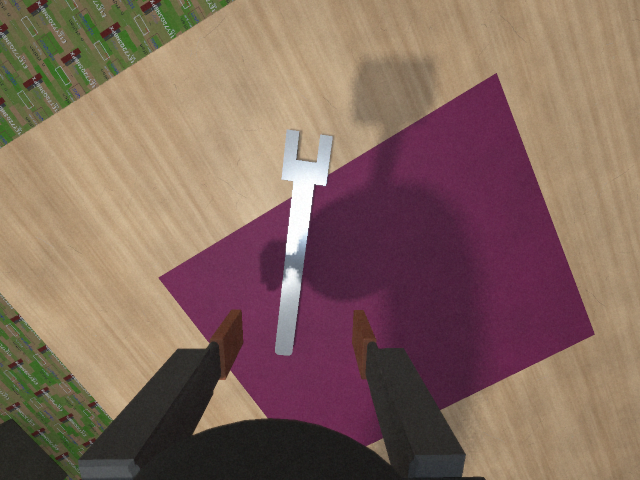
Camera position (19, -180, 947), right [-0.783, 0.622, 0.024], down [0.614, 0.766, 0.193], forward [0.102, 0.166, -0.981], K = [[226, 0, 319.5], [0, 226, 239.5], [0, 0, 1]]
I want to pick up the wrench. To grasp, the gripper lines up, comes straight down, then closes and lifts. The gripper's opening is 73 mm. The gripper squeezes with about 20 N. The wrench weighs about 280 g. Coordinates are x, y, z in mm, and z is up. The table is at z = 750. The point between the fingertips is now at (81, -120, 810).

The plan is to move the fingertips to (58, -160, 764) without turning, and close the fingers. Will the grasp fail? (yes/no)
yes

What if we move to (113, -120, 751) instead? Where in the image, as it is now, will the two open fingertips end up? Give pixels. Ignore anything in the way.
(237, 309) and (315, 310)

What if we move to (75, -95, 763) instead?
(284, 312) and (366, 312)

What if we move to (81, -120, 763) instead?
(259, 295) and (343, 295)

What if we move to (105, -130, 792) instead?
(217, 321) and (315, 322)
